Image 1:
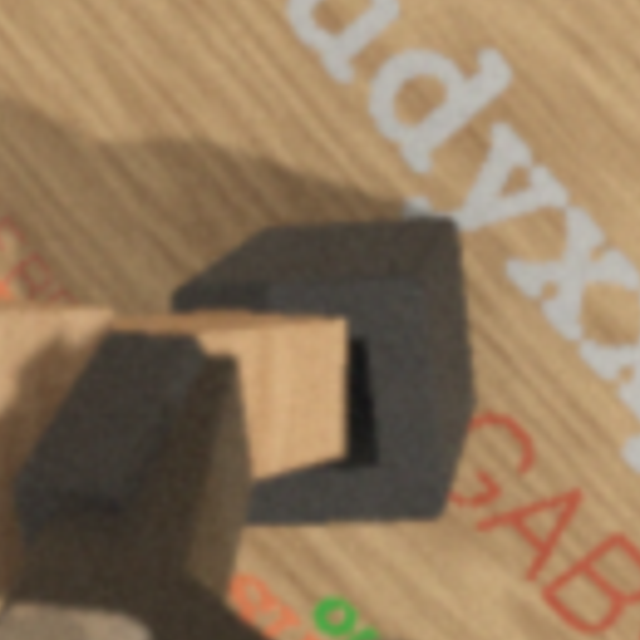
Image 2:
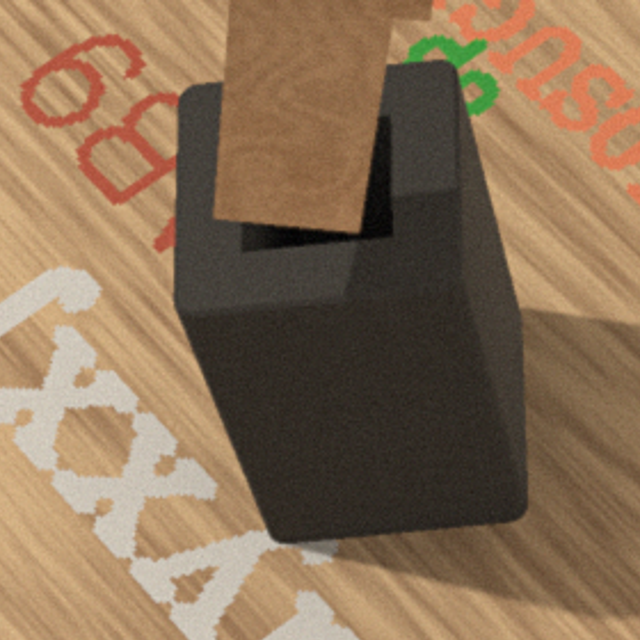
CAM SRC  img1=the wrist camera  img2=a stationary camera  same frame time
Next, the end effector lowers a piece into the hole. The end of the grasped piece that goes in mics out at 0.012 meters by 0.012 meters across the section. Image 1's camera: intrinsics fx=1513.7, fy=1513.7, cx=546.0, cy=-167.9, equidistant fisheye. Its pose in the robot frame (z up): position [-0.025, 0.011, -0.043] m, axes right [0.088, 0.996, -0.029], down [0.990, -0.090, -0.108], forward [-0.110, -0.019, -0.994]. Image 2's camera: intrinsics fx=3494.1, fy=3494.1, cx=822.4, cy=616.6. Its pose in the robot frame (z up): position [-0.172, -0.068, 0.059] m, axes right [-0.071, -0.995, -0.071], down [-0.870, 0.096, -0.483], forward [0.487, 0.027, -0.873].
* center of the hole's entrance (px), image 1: (306, 406)
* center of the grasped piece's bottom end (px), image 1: (281, 382)
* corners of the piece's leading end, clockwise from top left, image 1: (224, 312), (344, 320), (342, 453), (222, 441)
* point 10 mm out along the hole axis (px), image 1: (285, 435)
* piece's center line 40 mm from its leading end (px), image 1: (10, 422)
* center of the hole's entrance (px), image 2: (316, 183)
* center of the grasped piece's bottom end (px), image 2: (291, 161)
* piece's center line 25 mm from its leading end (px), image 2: (308, 13)
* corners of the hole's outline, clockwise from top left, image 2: (242, 129), (391, 114), (392, 237), (241, 252)
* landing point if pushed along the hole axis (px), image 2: (314, 230)
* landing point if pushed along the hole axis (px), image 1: (302, 356)

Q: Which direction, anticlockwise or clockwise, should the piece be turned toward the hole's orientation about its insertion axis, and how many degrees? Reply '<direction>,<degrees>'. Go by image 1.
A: anticlockwise,4

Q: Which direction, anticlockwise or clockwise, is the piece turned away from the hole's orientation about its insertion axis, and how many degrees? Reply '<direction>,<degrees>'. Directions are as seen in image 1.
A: clockwise,4

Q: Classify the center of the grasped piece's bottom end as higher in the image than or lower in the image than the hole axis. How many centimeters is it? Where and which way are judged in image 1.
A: higher, 0.5 cm

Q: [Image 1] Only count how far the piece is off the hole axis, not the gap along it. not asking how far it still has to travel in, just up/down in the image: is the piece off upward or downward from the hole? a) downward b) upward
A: b

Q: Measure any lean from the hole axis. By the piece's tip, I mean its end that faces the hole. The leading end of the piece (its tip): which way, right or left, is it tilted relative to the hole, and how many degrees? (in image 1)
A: Right, 15°

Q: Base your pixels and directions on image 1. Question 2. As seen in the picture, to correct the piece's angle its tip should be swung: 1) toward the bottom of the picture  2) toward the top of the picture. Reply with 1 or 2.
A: 2

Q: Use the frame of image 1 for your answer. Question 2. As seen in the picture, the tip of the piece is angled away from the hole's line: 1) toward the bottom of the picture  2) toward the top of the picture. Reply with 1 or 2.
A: 1
